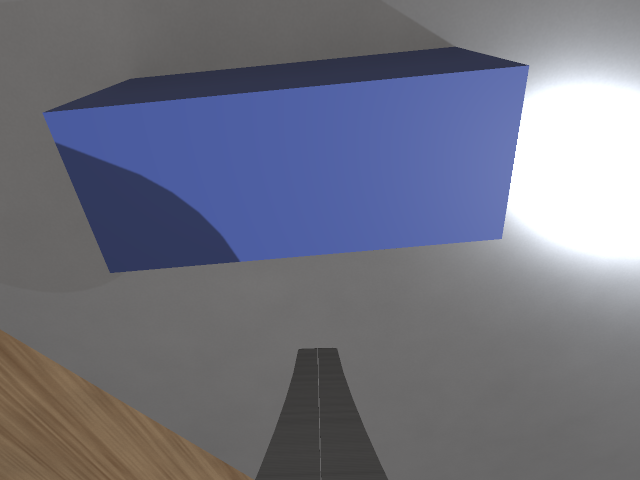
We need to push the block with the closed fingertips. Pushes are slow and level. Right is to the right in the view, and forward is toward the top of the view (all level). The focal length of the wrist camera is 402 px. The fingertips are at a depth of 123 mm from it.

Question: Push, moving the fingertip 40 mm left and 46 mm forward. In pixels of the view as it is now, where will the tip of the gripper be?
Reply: (154, 221)

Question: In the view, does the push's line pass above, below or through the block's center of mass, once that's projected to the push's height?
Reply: Below it

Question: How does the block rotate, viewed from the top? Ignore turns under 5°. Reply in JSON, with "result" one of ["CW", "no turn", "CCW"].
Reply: {"result": "CW"}

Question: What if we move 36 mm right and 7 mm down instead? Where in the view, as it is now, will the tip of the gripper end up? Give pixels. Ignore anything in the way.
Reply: (429, 337)
